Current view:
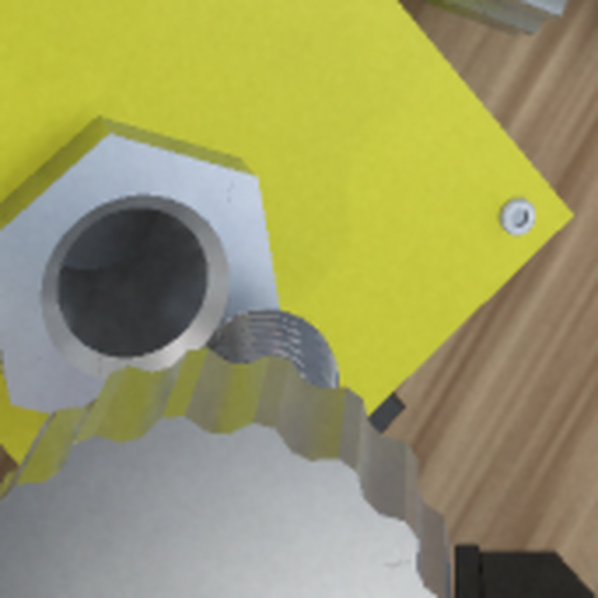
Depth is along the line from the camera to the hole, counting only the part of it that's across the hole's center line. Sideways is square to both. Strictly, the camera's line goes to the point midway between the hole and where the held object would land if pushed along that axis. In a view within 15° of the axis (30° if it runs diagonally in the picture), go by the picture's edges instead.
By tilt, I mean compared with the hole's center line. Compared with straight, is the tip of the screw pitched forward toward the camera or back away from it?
The tip is pitched back away from the camera.
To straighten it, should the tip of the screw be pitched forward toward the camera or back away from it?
The tip should be pitched forward toward the camera.
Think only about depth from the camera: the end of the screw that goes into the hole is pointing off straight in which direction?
Away from the camera
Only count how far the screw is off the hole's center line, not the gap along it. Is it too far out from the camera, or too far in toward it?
Too far out from the camera, 13.4 mm.
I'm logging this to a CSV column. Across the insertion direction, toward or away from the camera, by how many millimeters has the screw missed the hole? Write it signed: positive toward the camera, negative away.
-13.4
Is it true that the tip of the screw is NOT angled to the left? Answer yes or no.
yes
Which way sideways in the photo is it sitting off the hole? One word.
right
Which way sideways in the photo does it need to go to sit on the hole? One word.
left
